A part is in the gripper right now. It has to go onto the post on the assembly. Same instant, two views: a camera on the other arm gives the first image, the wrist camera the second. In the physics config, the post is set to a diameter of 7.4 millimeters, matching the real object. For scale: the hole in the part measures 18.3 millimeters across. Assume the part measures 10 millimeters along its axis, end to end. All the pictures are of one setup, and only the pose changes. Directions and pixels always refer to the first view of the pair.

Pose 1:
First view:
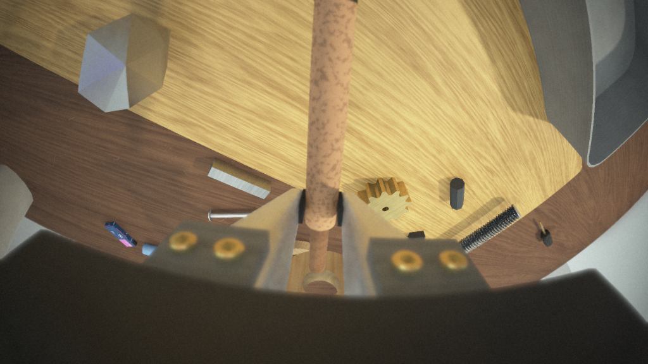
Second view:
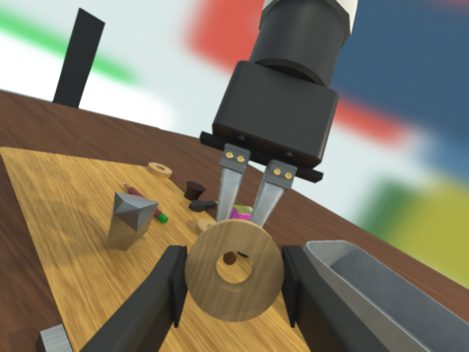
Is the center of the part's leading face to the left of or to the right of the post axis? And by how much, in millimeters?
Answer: right, 2.6 mm

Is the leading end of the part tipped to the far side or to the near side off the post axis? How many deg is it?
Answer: 0 deg

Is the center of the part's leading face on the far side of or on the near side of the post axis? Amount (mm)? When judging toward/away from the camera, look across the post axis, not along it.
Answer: near side, 1.0 mm

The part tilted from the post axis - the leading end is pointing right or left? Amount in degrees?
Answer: 0 deg

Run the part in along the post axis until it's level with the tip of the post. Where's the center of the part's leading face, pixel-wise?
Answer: (322, 269)

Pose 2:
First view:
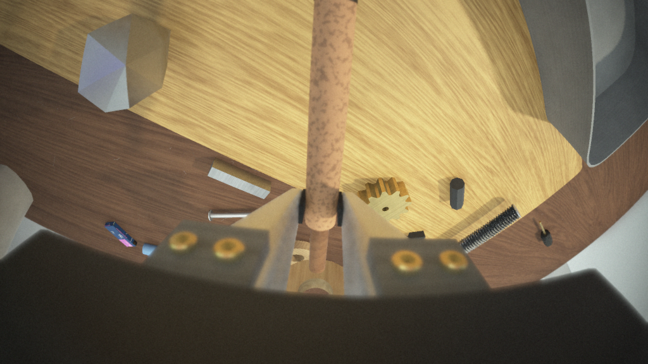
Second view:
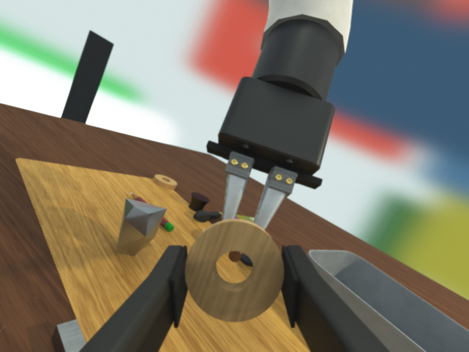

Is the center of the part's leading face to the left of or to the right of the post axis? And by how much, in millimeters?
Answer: right, 0.2 mm

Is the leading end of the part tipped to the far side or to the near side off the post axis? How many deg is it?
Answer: near side, 3 deg

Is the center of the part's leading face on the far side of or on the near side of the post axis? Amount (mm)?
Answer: near side, 0.1 mm

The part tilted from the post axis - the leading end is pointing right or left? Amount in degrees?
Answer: left, 2 deg

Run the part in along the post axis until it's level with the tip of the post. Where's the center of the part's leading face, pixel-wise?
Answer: (317, 267)
